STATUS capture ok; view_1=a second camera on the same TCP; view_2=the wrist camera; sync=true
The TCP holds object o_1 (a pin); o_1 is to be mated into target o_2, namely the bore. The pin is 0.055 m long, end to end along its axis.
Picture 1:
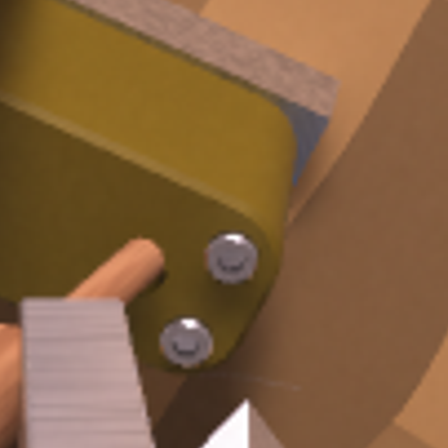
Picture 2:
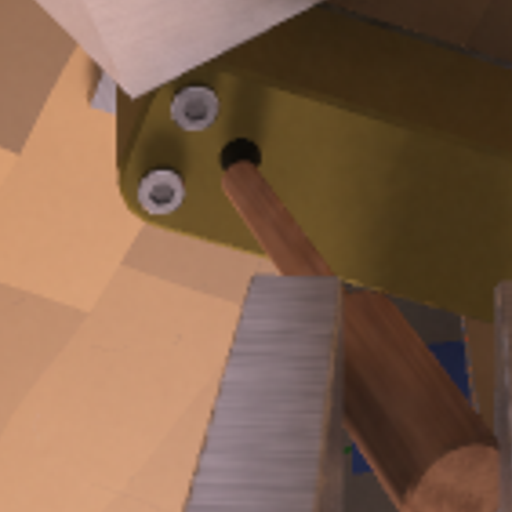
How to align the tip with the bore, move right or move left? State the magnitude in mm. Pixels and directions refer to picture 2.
1 mm right

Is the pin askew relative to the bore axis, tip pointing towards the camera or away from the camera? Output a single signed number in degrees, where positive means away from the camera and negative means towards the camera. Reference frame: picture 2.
-6

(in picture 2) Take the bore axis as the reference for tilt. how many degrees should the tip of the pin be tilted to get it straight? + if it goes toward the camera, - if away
-6°

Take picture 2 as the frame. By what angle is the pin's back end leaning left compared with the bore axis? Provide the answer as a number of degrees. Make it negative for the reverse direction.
-15

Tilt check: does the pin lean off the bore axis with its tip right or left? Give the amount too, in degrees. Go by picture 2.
15 deg left

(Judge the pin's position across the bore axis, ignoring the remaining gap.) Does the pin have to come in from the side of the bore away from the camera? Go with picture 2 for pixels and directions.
Yes

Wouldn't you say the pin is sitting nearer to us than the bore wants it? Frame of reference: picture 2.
No

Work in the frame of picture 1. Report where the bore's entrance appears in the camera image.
(142, 273)

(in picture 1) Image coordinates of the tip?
(144, 257)

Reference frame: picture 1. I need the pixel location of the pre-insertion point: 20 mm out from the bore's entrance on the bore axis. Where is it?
(117, 364)

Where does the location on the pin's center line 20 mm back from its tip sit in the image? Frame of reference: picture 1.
(65, 328)

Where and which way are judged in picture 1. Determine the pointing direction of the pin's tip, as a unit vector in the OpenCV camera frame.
[0.44, -0.42, 0.79]

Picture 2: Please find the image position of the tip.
(239, 177)

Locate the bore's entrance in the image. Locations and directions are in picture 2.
(240, 157)

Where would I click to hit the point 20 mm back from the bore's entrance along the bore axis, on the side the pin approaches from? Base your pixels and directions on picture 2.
(256, 247)

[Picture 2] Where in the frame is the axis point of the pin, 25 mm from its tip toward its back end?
(323, 297)

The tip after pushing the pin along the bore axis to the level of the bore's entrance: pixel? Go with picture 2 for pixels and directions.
(238, 174)

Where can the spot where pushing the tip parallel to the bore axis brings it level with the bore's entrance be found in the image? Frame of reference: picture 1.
(145, 255)

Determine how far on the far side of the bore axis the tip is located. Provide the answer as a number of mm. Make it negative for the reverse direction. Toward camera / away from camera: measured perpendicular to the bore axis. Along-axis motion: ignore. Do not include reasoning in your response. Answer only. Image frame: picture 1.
-2

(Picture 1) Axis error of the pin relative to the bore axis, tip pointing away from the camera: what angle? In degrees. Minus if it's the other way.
0
